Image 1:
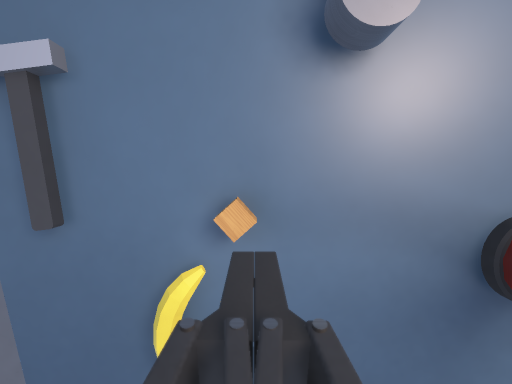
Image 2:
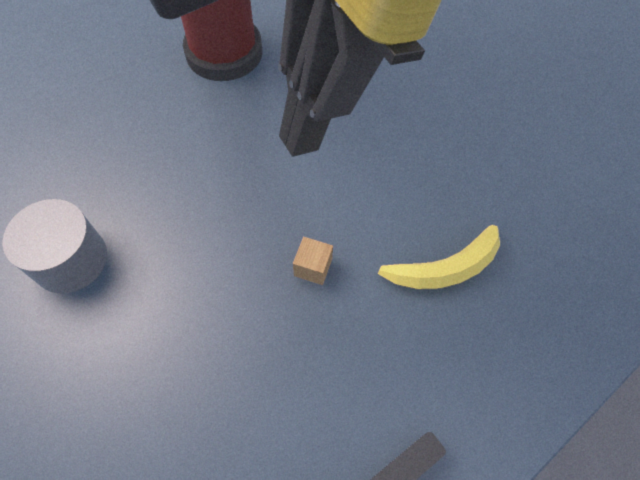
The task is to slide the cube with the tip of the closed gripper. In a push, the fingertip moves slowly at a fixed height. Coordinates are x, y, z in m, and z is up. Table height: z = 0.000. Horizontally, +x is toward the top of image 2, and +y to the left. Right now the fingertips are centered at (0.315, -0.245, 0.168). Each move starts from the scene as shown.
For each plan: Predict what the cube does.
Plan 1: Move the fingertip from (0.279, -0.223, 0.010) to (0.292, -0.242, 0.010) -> It slides, and turns clockwise by about 15° (seen from above).
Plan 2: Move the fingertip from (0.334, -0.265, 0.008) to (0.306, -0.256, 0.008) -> It slides along with almost no turn.
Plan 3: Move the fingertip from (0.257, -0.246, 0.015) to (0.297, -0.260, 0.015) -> It slides, and turns counterclockwise by about 50° (seen from above).
